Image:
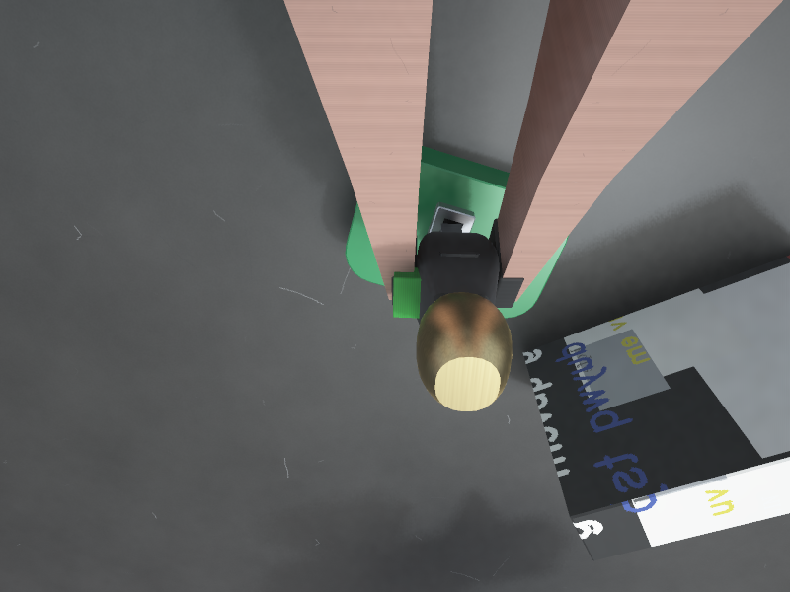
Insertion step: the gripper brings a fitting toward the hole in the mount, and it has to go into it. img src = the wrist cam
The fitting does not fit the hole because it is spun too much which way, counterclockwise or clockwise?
counterclockwise
